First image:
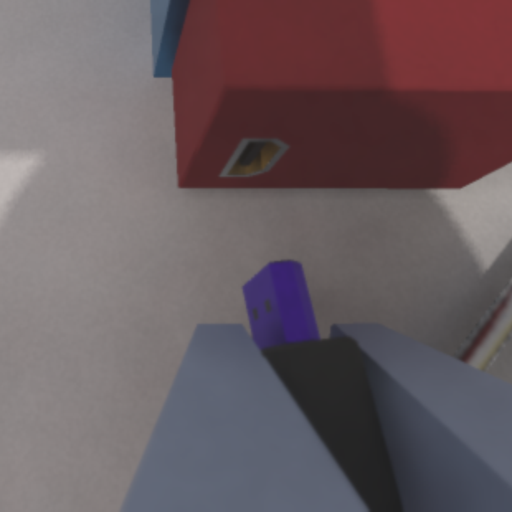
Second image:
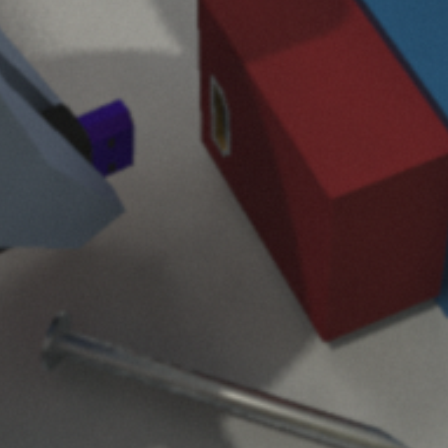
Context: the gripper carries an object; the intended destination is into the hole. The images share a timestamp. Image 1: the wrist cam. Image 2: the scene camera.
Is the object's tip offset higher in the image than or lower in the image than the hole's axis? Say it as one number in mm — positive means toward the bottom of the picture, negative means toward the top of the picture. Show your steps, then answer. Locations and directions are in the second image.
Tip at (128, 135), hole at (220, 120)
Gap along the axis ≈ 16.2 mm
Pushed straight in, it lands at (219, 102)
Its miss has a component of 17.4 px toward the top of the picture
Scale that way ≈ 6.08 px/mm
Offset = 17.4 / 6.08 = 2.9 mm
Final answer: -2.9
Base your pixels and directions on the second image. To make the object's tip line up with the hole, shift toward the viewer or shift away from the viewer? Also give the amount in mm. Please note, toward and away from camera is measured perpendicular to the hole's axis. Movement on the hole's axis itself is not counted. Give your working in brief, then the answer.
The second image: tip at (128, 135), hole at (220, 120)
The first image: tip at (271, 272), hole at (254, 159)
Let g be the gap along the axis, d the offset away from the second image's camera, and s the offset downward in the second image
s ≈ -2.9 mm
In the second image it looks 14.8 mm out along the axis: 0.96 g + 0.27 d = 14.8
In the first image it looks 0.7 mm across the axis (right is positive): -0.8 d + 0.61 s = 0.7
Solving: g = 16.3 mm, d = -3.1 mm
Final answer: 3.1 mm away
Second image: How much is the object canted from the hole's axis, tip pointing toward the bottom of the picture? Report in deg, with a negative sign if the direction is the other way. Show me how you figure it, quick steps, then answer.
Tip at (128, 135)
10 mm back along its center line: (73, 159)
If it were straight, that would be at (70, 157)
The difference has a component of 3.5 px toward the bottom of the picture
At about 6.3 px/mm, that's 3.5 / 6.3 = 0.6 mm
Its rear end leans asin(0.6 / 10) = 3° that way, so its tip points toward the top of the picture
Final answer: -3
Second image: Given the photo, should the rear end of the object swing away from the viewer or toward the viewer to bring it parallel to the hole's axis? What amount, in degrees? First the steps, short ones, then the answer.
If it were straight, the object would be seen about 77° from end-on
It's seen about 71° from end-on
Its rear end leans 77 - 71 = 6° toward the viewer, so its tip points away from the viewer
Final answer: 6° away
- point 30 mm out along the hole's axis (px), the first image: (278, 393)
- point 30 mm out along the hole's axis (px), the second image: (50, 183)
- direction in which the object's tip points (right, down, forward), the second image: [0.83, -0.37, 0.42]
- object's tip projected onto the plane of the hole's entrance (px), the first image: (258, 149)
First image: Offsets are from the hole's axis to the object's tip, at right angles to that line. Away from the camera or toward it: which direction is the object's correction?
Away from the camera.
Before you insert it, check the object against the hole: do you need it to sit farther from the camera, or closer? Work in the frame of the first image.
Farther
